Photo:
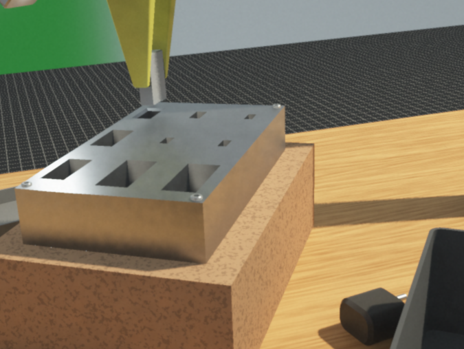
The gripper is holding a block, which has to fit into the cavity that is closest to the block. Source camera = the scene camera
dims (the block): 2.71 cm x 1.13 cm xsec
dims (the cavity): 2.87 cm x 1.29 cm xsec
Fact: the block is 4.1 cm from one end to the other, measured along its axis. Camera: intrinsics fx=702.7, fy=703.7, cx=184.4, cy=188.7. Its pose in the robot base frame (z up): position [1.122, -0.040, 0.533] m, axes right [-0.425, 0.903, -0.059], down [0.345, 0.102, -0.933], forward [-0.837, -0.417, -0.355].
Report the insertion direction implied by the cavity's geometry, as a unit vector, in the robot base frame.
[0.00, 0.00, -1.00]

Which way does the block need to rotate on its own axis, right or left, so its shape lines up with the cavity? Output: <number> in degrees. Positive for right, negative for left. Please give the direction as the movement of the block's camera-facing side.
1

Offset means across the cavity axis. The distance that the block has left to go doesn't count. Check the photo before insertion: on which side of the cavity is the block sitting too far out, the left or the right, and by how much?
The right, 5.2 mm

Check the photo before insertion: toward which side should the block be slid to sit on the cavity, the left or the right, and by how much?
The left, 5.2 mm

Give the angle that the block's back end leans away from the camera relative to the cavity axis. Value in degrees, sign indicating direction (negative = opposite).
2

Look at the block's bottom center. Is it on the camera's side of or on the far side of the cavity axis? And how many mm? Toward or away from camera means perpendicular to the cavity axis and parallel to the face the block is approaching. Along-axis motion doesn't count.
Unclear from this view: probably between 11.0 mm to the camera's side and 3.0 mm to the far side. I'd look again from closer, or from another side.

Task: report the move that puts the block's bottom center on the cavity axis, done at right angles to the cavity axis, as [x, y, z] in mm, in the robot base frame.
[0.6, -5.6, 0.0]

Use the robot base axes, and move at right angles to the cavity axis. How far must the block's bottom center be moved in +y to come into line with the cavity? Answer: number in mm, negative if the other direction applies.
-5.6

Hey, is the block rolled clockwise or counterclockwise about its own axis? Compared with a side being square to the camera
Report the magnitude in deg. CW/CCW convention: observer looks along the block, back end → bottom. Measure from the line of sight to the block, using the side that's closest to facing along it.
clockwise, 25°

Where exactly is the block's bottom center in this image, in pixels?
(154, 102)

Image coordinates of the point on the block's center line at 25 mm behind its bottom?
(151, 72)

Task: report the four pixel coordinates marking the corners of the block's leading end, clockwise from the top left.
(142, 105), (154, 99), (165, 99), (153, 105)

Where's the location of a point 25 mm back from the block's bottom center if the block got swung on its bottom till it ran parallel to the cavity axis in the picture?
(151, 72)

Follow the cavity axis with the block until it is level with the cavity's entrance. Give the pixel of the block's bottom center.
(154, 113)

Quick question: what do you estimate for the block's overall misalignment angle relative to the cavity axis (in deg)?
2°

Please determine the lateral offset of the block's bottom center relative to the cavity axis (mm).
5.7 mm
